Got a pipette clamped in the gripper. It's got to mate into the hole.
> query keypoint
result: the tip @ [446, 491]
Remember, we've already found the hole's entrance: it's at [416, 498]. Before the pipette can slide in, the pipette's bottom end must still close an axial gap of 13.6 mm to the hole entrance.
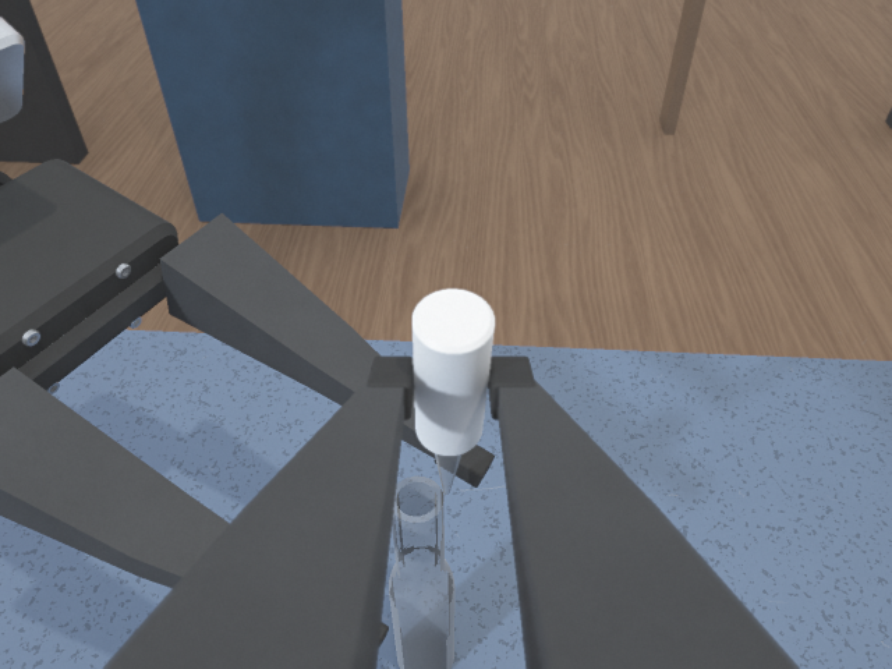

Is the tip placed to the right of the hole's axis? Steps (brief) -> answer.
Tip at [446, 491], hole at [416, 498]
Gap along the axis ≈ 13.6 mm
Pushed straight in, it lands at [446, 517]
Its miss has a component of 29.5 px to the right
Scale that way ≈ 3.25 px/mm
Offset = 29.5 / 3.25 = 9.1 mm
So: Yes
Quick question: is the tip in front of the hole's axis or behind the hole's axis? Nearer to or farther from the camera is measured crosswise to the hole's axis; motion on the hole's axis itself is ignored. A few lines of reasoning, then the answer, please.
Tip at [446, 491], hole at [416, 498]
Gap along the axis ≈ 13.6 mm
Pushed straight in, it lands at [446, 517]
Its miss has a component of 19.6 px toward the viewer
Scale that way ≈ 2.8 px/mm
Offset = 19.6 / 2.8 = 7.0 mm
So: In front
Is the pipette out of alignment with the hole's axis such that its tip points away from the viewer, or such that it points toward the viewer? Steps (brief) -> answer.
If it were straight, the pipette would be seen about 34° from end-on
It's seen about 25° from end-on
Its upper end leans 34 - 25 = 9° toward the viewer, so its tip points away from the viewer
So: Away
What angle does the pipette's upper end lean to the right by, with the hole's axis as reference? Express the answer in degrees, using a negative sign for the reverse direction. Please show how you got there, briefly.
Tip at [446, 491]
50 mm back along its center line: [450, 398]
If it were straight, that would be at [445, 372]
The difference has a component of 3.2 px to the right
At about 4.16 px/mm, that's 3.2 / 4.16 = 0.8 mm
Its upper end leans asin(0.8 / 50) = 1° that way, so its tip points to the left
So: 1
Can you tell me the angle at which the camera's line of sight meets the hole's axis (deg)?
34°
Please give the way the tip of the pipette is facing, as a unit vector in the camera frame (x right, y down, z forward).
[-0.02, 0.61, 0.79]
